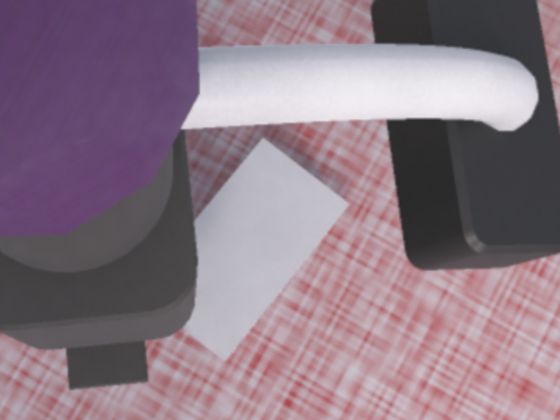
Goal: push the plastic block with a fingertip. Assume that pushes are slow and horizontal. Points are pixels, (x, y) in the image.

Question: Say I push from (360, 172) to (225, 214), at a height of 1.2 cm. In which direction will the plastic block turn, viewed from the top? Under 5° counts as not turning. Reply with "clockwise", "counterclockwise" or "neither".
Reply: counterclockwise
